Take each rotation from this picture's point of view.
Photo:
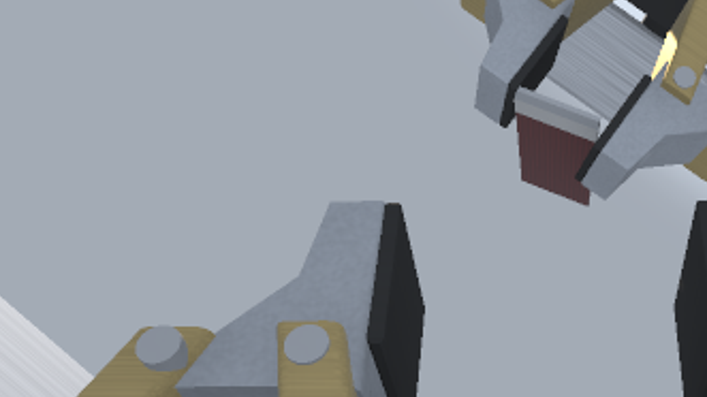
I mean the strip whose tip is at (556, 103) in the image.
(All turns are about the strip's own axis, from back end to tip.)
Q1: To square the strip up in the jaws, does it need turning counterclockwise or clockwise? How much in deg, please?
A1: Clockwise, 11.5 degrees
